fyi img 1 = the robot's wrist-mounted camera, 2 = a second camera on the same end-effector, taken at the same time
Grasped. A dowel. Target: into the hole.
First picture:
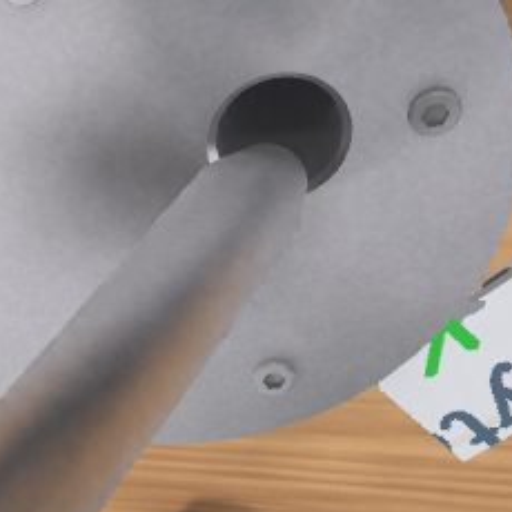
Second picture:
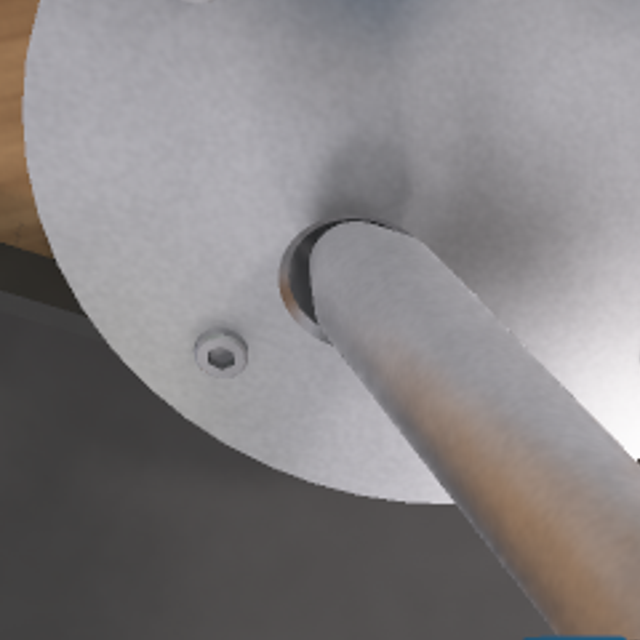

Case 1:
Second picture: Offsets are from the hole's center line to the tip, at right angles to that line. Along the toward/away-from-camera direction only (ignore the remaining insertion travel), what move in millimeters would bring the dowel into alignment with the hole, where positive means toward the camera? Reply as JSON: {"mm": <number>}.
{"mm": -3.4}
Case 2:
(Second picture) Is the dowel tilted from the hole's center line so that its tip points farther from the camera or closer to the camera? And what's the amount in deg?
4.7° farther
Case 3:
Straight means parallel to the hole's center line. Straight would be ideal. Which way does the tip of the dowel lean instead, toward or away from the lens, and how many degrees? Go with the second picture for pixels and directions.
Away from the lens, 4.7°
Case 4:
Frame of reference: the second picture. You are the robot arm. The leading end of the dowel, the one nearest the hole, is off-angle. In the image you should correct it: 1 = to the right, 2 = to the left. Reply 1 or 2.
1
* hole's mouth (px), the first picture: (278, 139)
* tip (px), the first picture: (266, 181)
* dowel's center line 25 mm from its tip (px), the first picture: (171, 301)
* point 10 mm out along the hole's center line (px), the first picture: (277, 186)
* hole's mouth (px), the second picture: (359, 284)
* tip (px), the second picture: (354, 264)
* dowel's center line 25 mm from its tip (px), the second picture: (462, 389)
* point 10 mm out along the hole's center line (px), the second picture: (361, 340)
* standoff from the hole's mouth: 2.6 mm
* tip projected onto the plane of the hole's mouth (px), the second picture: (354, 251)
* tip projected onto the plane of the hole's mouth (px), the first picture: (267, 169)
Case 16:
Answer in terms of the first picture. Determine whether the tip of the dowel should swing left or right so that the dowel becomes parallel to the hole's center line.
left
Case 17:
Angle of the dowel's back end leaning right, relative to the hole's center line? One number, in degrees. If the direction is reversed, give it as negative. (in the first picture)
-18.2
